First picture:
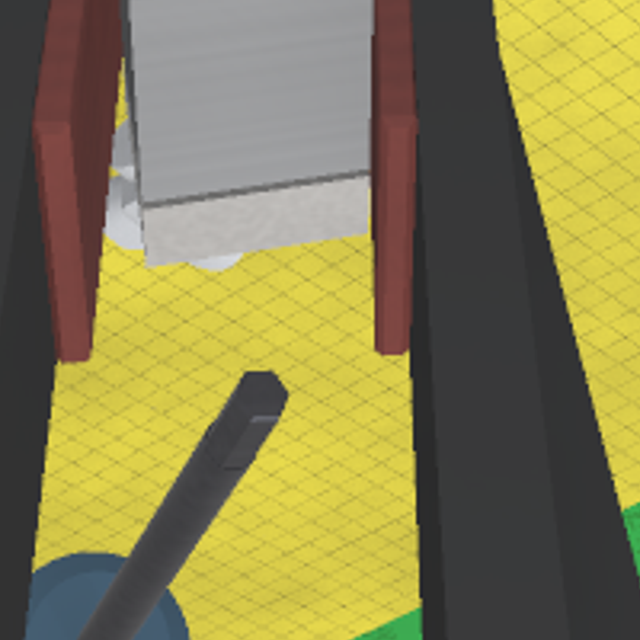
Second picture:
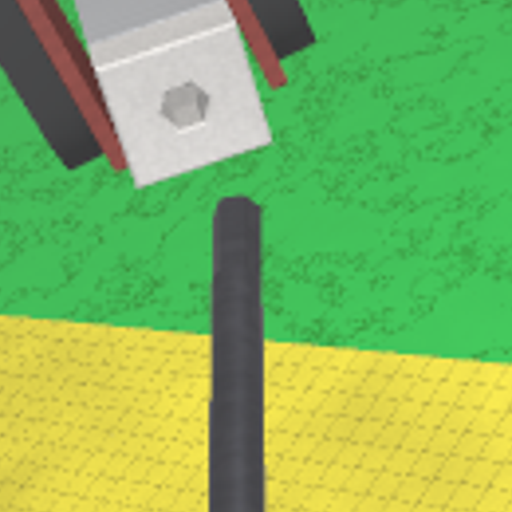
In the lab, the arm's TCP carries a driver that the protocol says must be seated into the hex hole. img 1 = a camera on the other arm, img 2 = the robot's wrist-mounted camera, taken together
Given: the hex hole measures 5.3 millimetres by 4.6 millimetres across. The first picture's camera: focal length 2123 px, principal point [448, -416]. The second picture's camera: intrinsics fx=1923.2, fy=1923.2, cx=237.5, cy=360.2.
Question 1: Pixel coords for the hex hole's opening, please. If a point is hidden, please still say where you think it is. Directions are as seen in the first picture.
[243, 170]
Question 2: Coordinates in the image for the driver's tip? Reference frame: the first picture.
[263, 394]
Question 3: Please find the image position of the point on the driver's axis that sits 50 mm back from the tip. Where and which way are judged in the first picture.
[127, 602]
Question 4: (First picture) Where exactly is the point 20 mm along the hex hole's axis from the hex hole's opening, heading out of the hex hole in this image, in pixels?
[247, 337]
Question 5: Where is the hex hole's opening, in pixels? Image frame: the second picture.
[185, 107]
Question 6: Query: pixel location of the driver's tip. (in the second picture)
[236, 209]
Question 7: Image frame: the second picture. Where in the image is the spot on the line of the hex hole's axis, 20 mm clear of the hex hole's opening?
[215, 187]
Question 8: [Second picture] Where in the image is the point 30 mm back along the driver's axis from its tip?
[236, 452]
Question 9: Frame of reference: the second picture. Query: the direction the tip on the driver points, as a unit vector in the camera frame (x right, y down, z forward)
[0.00, -0.73, 0.68]
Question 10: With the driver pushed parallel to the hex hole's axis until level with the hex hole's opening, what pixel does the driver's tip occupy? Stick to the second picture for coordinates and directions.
[194, 99]
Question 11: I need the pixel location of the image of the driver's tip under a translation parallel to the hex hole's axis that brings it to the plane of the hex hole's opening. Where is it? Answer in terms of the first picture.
[259, 174]
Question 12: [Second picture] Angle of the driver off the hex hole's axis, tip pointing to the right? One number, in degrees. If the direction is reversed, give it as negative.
14
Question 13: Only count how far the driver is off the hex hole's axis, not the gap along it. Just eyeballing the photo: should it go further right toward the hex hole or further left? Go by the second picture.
It should go further left.
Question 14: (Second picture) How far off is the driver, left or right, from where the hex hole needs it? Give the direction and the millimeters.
1.1 mm right
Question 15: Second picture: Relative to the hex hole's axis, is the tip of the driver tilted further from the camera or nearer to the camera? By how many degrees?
Nearer, 13°
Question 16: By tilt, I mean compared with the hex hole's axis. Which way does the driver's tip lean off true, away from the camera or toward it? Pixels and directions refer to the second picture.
Toward
